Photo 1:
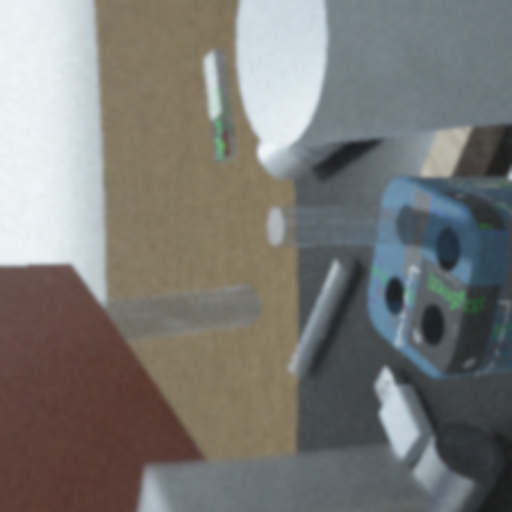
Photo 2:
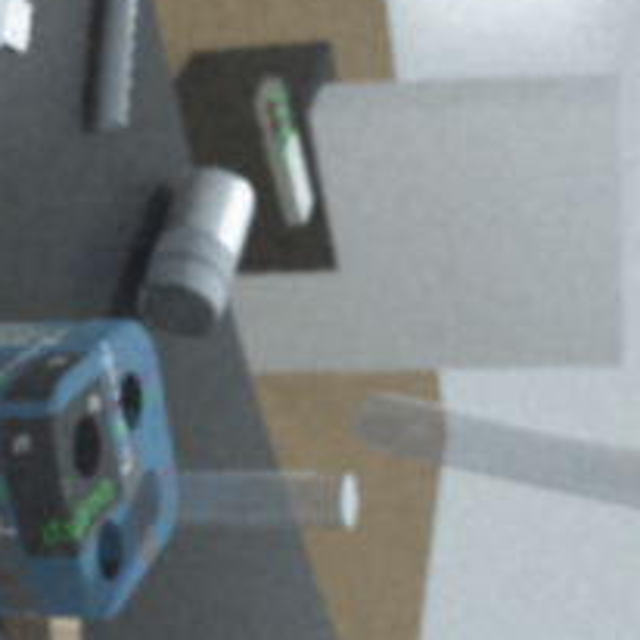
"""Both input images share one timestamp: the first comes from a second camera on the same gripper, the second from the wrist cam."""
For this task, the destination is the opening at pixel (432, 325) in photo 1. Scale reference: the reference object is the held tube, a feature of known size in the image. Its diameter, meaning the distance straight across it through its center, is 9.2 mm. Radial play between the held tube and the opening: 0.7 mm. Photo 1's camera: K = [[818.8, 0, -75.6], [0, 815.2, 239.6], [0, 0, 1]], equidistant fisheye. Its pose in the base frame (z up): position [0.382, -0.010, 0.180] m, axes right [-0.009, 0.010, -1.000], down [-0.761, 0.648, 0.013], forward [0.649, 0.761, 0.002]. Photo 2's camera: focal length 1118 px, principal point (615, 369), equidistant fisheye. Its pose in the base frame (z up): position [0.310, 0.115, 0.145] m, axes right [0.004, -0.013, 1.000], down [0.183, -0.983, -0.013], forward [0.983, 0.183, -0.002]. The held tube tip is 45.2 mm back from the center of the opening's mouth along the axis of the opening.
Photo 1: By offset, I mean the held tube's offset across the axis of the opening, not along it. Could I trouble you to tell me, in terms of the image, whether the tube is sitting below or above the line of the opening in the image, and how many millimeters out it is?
Above, 7.1 mm

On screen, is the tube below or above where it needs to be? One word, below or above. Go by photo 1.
above

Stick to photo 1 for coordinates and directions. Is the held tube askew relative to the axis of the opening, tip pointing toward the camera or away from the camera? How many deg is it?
20° away

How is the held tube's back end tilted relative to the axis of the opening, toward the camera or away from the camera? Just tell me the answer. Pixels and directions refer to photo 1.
toward

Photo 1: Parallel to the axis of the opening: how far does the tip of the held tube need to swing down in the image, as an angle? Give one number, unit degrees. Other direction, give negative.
+4

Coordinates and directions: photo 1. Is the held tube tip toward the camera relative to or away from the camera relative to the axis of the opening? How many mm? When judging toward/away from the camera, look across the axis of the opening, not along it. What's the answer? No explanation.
12.3 mm away

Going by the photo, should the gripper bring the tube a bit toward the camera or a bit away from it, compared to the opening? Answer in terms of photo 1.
A bit toward the camera, 12.3 mm.
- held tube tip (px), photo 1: (249, 304)
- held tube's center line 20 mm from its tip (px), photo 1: (185, 313)
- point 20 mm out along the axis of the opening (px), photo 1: (365, 329)
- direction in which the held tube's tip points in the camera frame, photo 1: [0.94, -0.05, 0.34]
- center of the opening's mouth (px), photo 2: (87, 446)
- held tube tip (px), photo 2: (370, 419)
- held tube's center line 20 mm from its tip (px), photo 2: (478, 443)
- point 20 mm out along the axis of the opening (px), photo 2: (198, 447)
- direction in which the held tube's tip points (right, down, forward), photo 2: [-0.94, -0.17, 0.29]
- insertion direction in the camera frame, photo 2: [-1.00, 0.01, 0.00]
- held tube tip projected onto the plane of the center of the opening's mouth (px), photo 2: (121, 420)
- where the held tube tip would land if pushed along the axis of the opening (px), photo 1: (405, 298)
